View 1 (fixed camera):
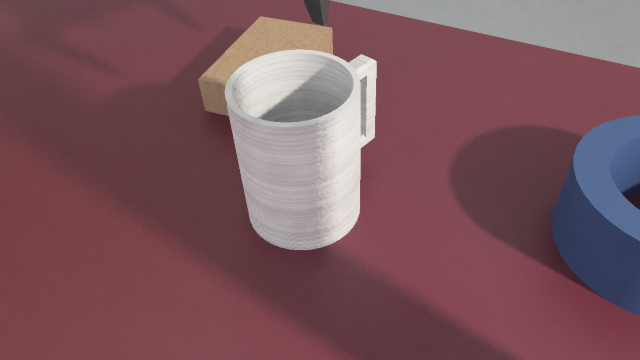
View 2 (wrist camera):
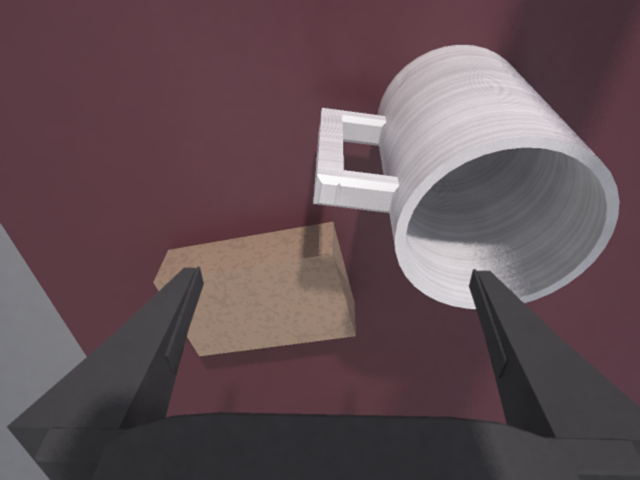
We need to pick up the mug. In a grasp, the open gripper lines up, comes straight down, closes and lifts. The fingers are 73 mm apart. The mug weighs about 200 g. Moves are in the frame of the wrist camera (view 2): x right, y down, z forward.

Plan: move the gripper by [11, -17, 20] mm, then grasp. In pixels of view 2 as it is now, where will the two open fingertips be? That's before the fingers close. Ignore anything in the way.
[251, 217] and [484, 218]

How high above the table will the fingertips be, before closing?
95 mm

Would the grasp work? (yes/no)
no

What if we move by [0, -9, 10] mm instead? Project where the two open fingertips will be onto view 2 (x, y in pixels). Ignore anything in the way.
[210, 240] and [459, 242]

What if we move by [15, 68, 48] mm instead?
[274, 443] and [469, 447]

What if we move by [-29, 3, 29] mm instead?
[137, 277] and [353, 279]

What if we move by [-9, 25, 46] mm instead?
[209, 331] and [405, 333]
